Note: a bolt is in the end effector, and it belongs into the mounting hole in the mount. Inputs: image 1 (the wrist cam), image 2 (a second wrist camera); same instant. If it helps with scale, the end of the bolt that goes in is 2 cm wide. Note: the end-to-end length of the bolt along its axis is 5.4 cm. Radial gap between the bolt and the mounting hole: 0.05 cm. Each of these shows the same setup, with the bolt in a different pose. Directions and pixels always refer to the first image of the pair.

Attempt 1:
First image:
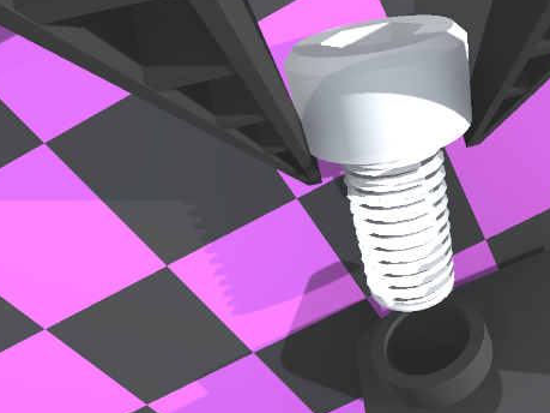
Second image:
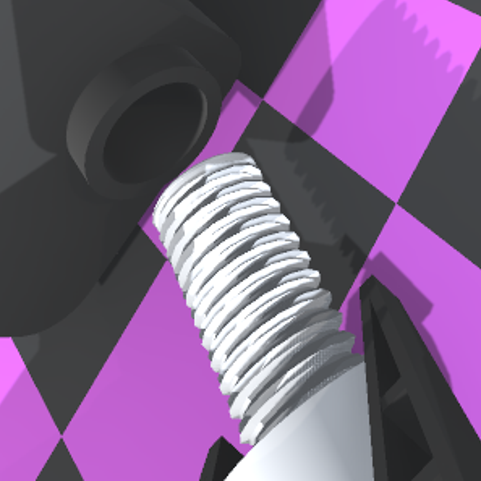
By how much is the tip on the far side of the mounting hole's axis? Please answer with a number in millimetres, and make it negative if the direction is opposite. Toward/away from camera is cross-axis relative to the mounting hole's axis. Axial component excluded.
5.0

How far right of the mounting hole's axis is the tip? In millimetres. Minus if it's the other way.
2.3
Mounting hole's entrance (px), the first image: (426, 336)
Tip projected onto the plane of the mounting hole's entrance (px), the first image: (428, 318)

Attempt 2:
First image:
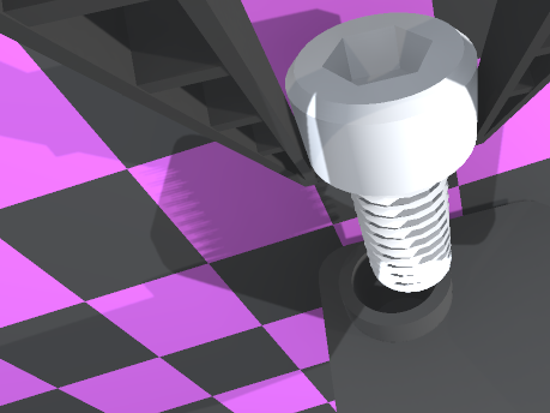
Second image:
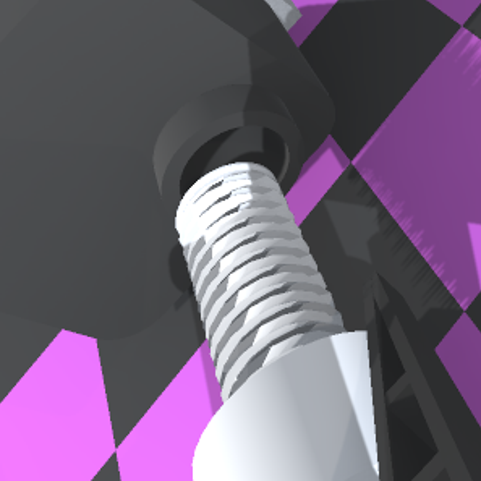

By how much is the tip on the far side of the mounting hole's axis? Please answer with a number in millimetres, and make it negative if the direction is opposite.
2.3

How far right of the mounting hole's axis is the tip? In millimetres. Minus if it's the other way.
4.7

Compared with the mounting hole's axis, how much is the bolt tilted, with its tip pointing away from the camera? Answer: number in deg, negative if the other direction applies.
0
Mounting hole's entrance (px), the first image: (394, 275)
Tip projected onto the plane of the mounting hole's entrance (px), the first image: (411, 264)

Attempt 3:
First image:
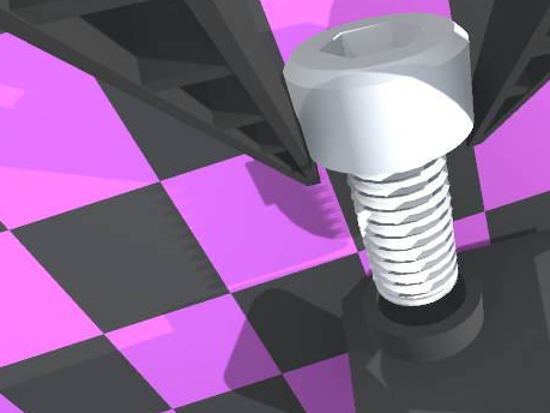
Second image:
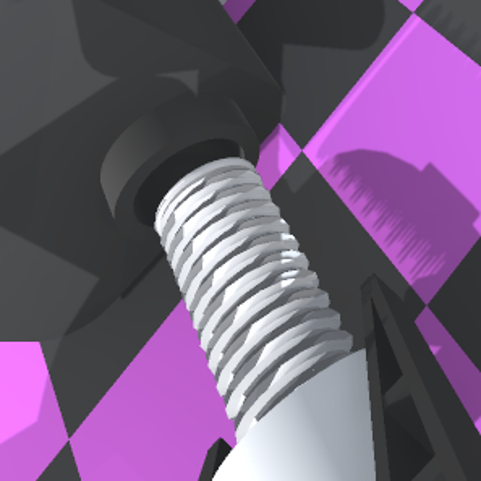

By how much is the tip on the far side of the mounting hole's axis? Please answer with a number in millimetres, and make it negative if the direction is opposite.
2.6

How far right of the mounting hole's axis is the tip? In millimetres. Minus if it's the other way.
-0.4

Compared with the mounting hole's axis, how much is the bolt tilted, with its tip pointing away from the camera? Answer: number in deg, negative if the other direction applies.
2
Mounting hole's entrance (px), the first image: (420, 291)
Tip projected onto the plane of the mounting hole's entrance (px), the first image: (417, 284)

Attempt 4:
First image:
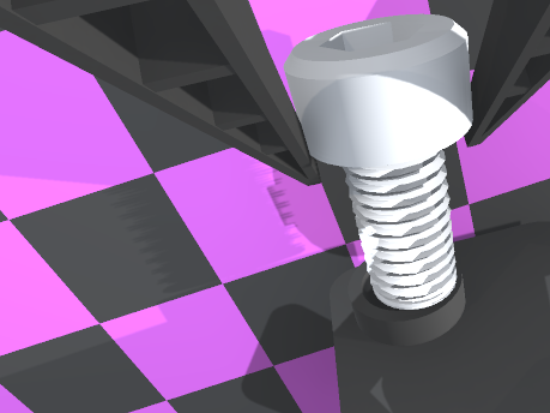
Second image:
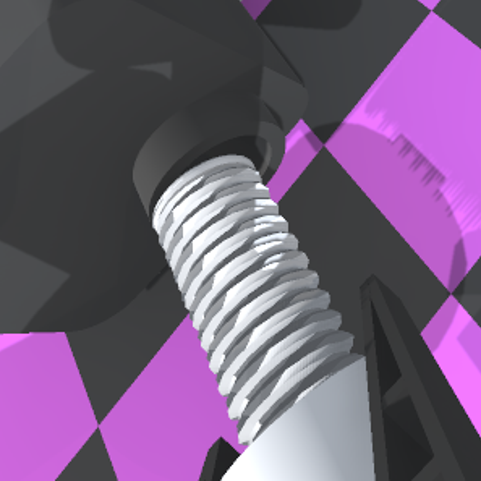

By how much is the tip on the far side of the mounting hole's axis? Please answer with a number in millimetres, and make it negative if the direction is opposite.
-4.1

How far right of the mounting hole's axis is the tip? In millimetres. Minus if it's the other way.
2.2

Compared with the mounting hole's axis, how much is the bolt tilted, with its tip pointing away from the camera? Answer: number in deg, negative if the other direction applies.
0
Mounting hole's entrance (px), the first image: (404, 279)
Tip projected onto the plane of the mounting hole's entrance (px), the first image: (415, 288)

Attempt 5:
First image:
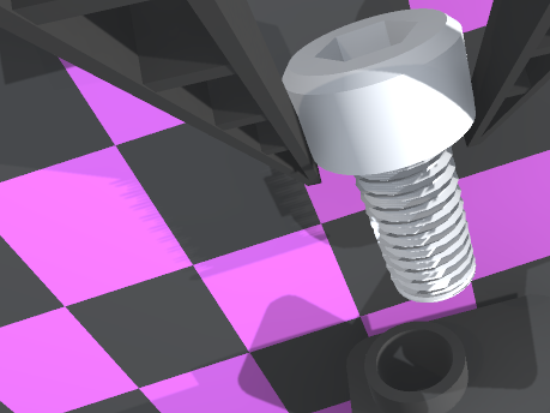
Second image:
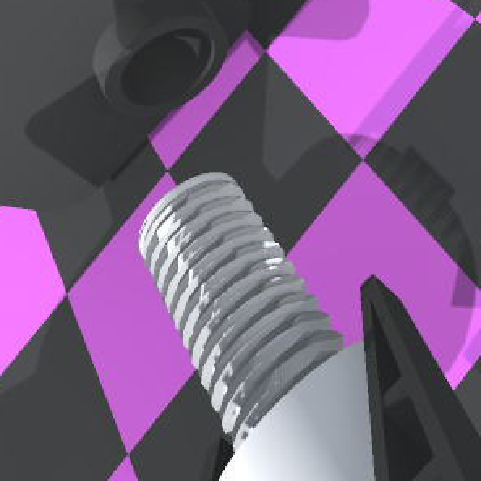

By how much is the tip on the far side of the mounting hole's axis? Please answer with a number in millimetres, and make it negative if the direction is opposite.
-2.0

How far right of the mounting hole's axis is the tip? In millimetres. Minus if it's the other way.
9.1

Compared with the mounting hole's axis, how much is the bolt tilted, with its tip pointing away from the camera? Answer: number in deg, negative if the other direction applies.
3
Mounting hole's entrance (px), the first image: (414, 358)
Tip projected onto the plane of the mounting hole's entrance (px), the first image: (448, 357)
